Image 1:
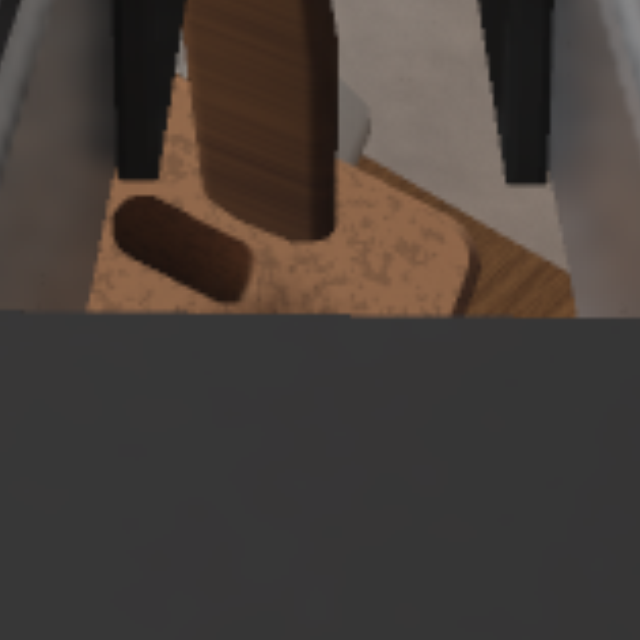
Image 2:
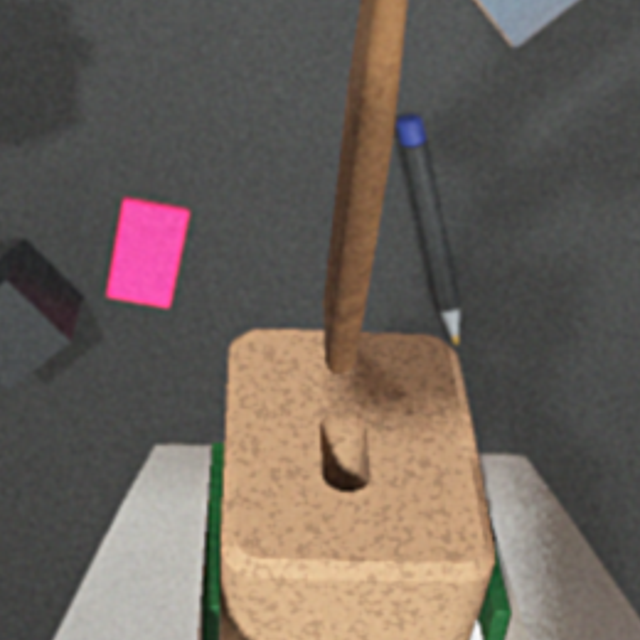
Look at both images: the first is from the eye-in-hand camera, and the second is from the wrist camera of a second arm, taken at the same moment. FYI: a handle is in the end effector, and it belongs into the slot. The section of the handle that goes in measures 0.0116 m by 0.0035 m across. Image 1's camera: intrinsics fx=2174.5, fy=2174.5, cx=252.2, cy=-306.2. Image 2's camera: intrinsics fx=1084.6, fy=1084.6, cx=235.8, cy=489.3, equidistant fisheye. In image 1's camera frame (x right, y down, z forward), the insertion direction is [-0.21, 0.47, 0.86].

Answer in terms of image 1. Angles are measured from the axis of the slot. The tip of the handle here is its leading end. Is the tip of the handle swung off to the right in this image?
Yes.
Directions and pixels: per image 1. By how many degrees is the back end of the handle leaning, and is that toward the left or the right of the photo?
13.9°, toward the left.
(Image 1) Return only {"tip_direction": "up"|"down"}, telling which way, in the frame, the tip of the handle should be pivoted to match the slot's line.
{"tip_direction": "up"}
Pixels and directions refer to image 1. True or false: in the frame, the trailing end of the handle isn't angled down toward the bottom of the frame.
True
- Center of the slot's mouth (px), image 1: x=185, y=249
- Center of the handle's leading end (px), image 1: x=270, y=220
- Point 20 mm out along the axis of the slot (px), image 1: x=232, y=186
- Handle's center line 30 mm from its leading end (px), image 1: x=260, y=64
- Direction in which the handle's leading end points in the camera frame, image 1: [0.03, 0.57, 0.82]
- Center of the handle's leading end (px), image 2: x=336, y=350
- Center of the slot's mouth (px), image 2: x=344, y=451
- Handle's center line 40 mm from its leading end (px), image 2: x=372, y=86
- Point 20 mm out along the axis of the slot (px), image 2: x=359, y=319
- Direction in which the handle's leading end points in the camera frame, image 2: [-0.01, 0.48, 0.88]
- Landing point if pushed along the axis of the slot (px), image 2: x=328, y=425
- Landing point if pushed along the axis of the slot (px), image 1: x=240, y=255
